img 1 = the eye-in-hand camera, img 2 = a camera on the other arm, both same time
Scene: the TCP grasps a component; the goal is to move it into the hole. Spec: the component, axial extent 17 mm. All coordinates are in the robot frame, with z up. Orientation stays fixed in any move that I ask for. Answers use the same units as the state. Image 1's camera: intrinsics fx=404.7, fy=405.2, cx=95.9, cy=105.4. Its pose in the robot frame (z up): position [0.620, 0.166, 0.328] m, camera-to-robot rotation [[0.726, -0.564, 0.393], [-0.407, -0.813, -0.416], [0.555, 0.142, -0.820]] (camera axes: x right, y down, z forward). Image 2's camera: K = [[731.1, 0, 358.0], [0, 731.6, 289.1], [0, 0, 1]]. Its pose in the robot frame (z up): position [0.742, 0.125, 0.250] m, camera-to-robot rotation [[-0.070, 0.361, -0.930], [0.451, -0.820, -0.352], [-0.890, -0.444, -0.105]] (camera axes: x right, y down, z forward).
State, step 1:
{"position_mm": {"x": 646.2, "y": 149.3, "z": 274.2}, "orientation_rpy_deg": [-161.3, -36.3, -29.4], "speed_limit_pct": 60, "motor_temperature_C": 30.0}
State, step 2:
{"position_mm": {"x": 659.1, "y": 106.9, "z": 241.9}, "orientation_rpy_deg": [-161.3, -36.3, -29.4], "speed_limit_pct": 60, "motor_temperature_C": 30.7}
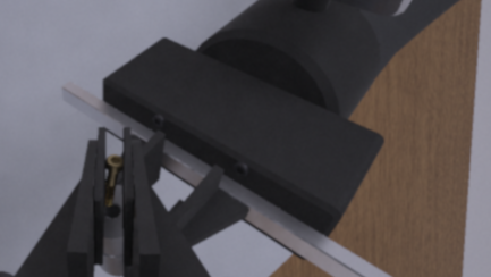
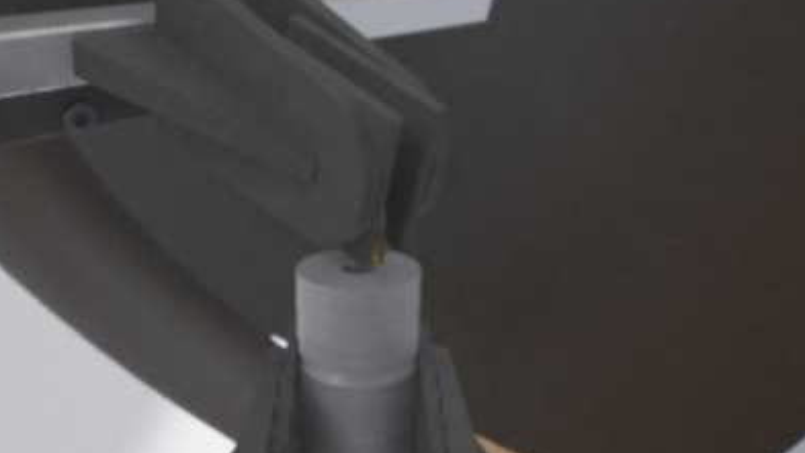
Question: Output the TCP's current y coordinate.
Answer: 106.9 mm
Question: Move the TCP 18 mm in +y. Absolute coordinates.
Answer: {"x": 659.1, "y": 124.9, "z": 241.9}
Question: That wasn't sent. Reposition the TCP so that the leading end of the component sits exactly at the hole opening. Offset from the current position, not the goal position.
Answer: {"x": -0.4, "y": -2.0, "z": 1.5}
